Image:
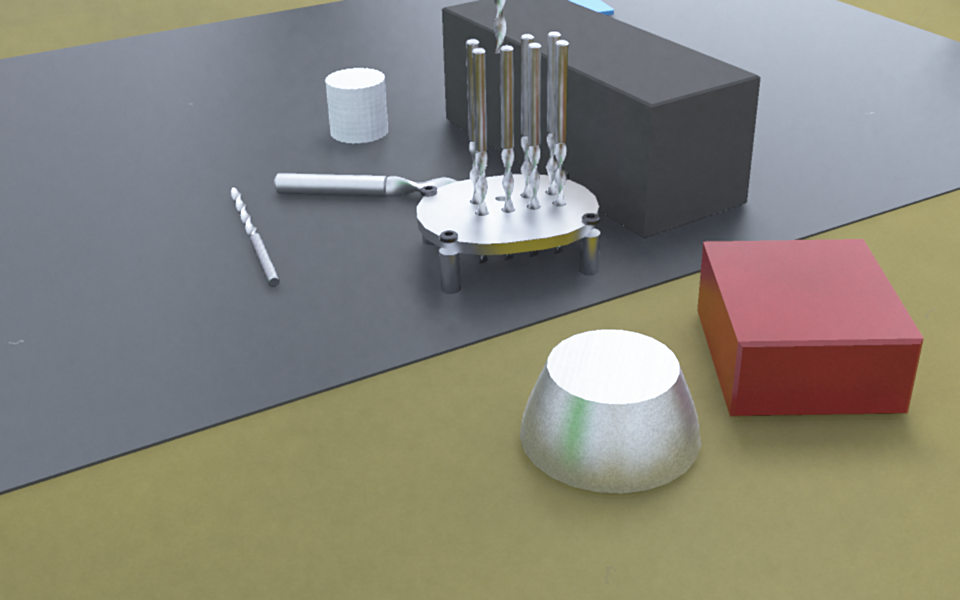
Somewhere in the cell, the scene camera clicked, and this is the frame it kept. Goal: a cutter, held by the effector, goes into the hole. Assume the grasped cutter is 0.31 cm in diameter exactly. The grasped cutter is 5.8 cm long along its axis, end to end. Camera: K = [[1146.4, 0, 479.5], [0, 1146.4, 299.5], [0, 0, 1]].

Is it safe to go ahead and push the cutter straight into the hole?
Yes. It's lined up and straight, so guide it straight in.
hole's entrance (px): (502,198)
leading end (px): (500,51)
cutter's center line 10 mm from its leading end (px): (499,11)
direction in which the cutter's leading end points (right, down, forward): [0.02, 0.86, 0.51]
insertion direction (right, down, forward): [0.02, 0.86, 0.51]
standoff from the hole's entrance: 40.1 mm
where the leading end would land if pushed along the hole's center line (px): (502,198)
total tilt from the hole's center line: 0°
